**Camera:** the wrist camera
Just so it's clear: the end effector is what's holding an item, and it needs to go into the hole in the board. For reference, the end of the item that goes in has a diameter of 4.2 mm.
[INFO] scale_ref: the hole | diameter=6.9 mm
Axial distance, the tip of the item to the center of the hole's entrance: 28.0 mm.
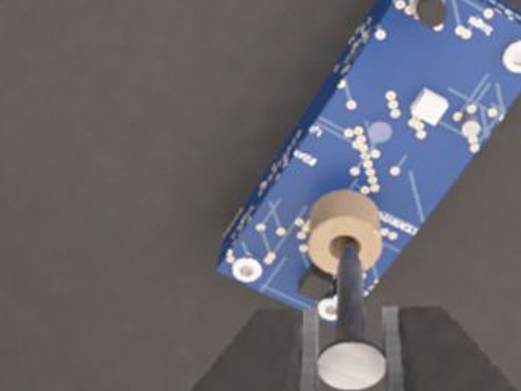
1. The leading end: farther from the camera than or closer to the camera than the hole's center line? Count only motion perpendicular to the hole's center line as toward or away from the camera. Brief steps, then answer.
Leading end at [349, 244], hole at [344, 247]
Gap along the axis ≈ 28.0 mm
Pushed straight in, it lands at [348, 161]
Its miss has a component of 86.6 px closer to the camera
Scale that way ≈ 4.07 px/mm
Offset = 86.6 / 4.07 = 21.3 mm
So: Closer
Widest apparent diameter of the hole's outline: 33 px
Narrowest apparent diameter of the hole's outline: 26 px
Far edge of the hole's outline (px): [344, 260]
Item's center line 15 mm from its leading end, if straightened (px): [350, 301]
